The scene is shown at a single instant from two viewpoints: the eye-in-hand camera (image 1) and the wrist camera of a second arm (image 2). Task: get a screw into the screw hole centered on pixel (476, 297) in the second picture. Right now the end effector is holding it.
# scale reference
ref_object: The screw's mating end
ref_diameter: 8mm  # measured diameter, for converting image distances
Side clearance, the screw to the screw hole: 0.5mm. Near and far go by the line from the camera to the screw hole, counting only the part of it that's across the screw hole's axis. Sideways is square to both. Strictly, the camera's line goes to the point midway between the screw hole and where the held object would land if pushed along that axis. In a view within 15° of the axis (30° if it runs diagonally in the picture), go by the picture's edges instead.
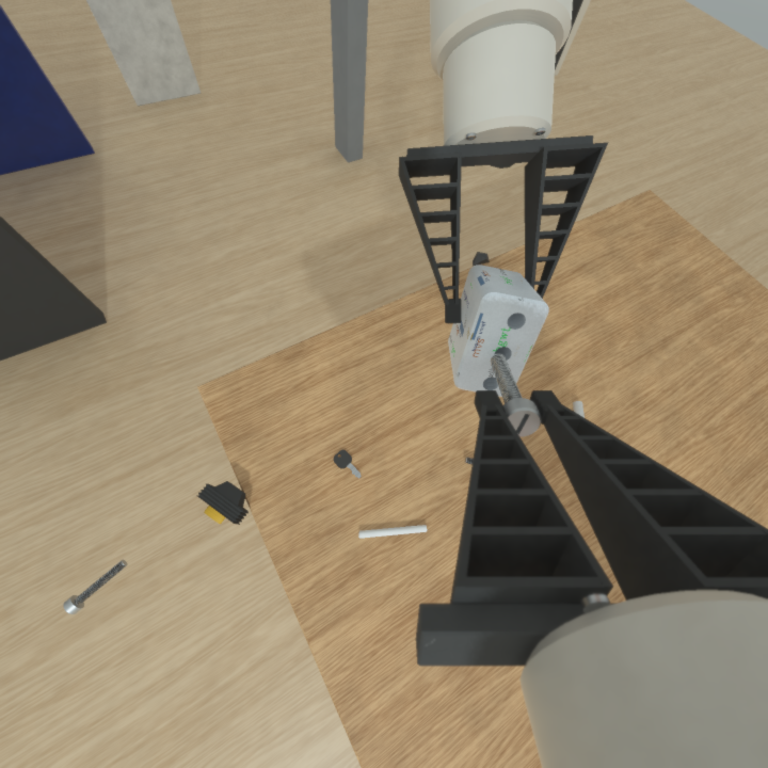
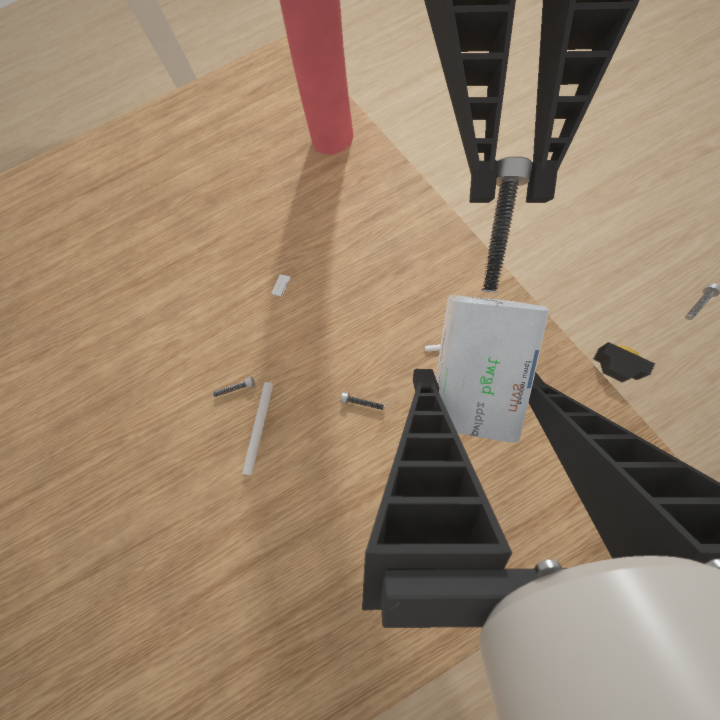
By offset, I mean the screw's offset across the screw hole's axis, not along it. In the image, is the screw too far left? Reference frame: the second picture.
No
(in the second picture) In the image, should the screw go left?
Yes
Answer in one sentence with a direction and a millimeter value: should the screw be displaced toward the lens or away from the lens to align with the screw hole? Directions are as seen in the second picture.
It should be displaced 16.5 mm away from the lens.
